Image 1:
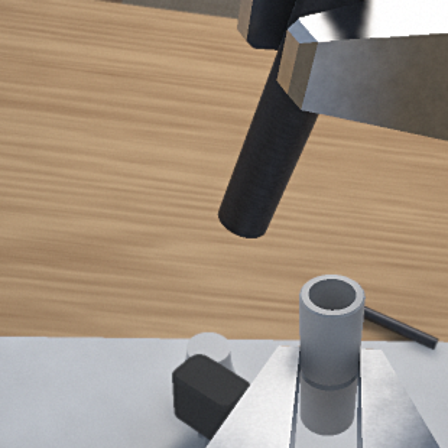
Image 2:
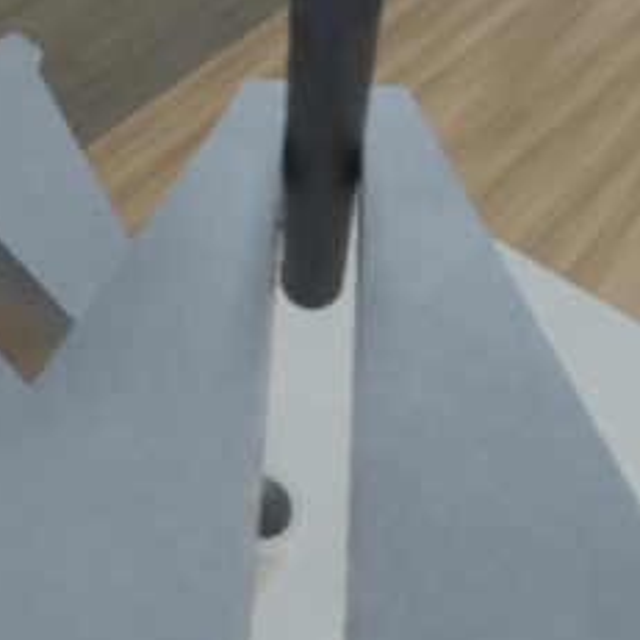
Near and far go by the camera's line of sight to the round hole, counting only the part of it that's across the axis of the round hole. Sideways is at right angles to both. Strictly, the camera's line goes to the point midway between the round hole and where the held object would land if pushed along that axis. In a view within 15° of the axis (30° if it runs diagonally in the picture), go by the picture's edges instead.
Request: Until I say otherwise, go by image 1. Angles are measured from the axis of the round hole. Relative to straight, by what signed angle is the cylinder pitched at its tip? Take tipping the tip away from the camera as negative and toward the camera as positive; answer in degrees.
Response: -3°

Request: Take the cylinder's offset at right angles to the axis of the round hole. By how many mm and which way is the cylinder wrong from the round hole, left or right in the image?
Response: 15 mm left

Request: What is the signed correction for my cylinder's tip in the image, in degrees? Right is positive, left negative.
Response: 22°

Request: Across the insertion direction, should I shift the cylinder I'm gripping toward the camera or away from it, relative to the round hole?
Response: I should shift it away from the camera.
